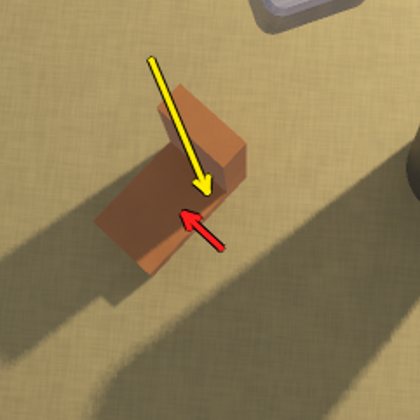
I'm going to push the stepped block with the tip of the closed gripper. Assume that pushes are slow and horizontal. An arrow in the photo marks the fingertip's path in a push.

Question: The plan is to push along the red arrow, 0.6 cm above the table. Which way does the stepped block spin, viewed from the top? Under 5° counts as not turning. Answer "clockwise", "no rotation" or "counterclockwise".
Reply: clockwise
